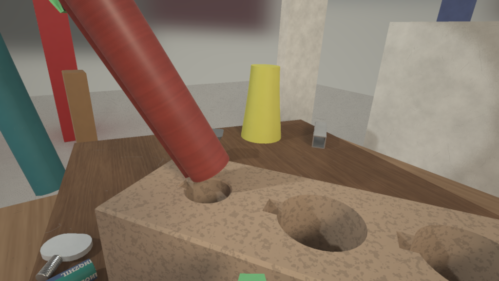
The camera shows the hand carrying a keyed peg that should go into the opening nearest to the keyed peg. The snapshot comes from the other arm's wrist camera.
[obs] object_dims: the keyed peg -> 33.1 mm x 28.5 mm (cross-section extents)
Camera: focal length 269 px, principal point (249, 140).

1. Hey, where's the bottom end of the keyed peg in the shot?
(210, 167)
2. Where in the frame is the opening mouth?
(208, 189)
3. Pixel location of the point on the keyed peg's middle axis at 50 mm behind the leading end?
(167, 101)
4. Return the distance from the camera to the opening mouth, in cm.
17.9 cm
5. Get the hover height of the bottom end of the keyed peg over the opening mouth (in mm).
12.3 mm
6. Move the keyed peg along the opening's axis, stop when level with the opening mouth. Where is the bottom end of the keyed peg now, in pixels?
(210, 183)
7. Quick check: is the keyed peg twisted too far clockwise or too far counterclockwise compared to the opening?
counterclockwise
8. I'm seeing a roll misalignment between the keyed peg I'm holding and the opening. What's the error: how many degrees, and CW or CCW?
8° CCW
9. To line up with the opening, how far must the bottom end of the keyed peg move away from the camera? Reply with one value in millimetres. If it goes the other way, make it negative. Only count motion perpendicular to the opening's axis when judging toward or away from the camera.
-7.0
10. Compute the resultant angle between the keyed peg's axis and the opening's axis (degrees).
29°
